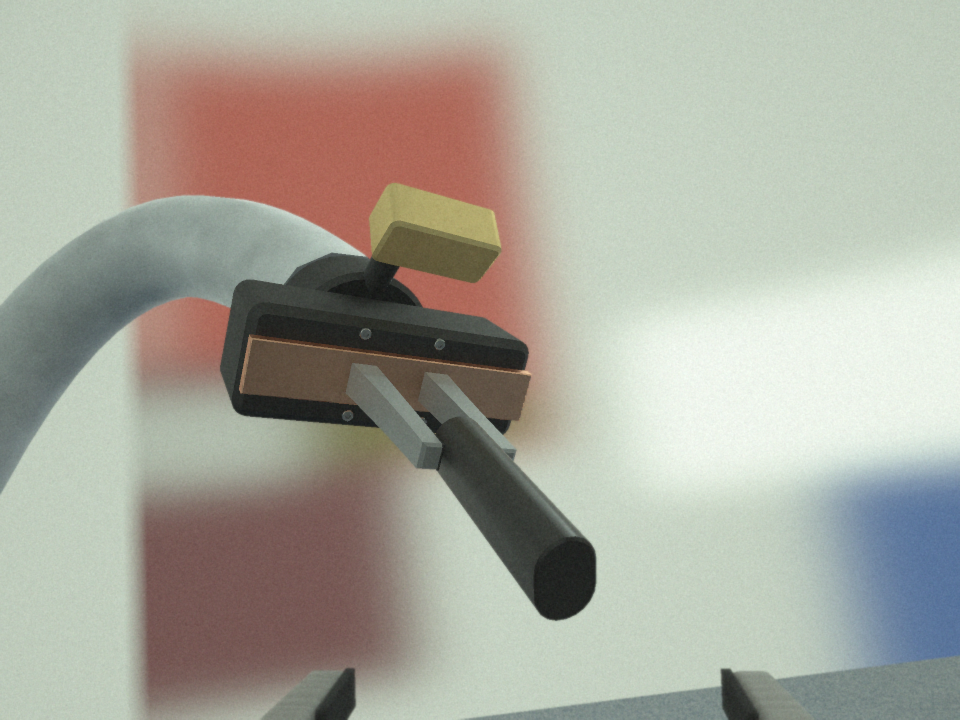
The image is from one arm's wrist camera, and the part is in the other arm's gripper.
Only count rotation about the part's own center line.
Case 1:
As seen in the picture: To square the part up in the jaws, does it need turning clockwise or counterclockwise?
Clockwise
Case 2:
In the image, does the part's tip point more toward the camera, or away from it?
Toward
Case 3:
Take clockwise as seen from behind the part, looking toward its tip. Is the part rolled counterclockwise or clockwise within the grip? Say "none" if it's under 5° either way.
Clockwise
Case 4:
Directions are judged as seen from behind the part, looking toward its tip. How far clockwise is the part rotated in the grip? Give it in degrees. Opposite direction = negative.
18
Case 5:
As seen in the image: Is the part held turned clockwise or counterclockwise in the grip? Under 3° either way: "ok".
Counterclockwise
